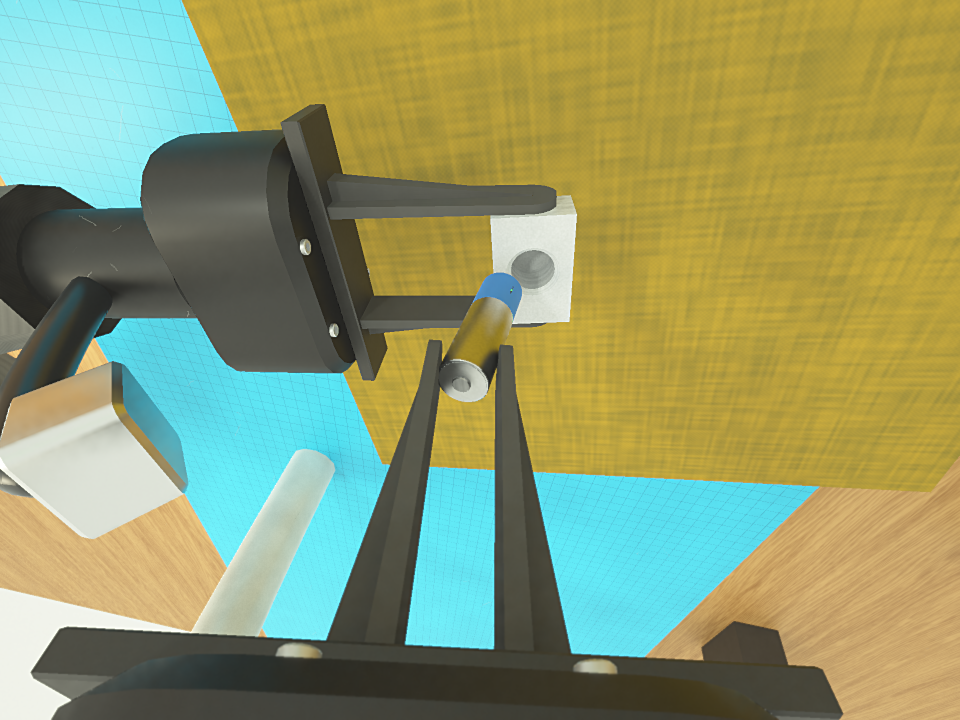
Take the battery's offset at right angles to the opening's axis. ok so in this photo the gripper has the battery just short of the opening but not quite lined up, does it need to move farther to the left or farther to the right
farther to the right

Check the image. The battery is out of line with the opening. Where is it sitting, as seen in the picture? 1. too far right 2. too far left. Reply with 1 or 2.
2

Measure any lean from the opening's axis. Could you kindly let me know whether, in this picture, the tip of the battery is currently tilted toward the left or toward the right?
The tip is tilted toward the right.

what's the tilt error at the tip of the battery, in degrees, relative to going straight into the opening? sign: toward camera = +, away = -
-4.1°

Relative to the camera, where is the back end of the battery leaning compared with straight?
Toward the camera

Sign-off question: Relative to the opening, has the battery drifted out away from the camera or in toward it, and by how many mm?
Out away from the camera, 2.6 mm

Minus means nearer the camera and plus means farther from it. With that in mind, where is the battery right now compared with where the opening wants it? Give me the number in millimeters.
+2.6 mm

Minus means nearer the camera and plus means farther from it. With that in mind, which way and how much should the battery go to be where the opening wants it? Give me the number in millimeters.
-2.6 mm
